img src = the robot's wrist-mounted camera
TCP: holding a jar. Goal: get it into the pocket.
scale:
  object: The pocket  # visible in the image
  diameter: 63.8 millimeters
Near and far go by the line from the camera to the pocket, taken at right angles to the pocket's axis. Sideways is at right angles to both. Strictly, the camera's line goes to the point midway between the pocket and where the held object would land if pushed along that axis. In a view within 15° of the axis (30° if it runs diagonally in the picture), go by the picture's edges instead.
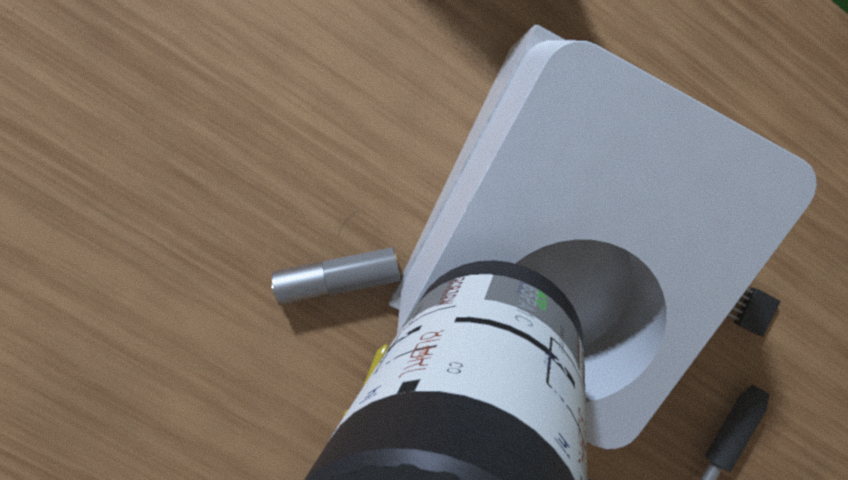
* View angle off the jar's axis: 28 degrees
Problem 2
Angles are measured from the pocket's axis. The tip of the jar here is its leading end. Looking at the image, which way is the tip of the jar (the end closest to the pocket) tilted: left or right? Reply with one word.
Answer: right
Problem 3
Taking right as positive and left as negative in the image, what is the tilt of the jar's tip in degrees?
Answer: 12°
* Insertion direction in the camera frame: [0.00, -0.32, 0.95]
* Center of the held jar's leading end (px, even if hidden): [496, 338]
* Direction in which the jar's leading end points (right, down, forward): [0.24, -0.29, 0.92]
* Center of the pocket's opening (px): [574, 325]
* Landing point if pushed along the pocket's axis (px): [493, 329]
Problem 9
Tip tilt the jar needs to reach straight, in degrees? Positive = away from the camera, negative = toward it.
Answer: -6°
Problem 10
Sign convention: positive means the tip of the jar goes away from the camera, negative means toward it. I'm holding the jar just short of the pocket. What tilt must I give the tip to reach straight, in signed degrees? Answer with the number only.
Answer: -6
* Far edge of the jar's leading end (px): [520, 406]
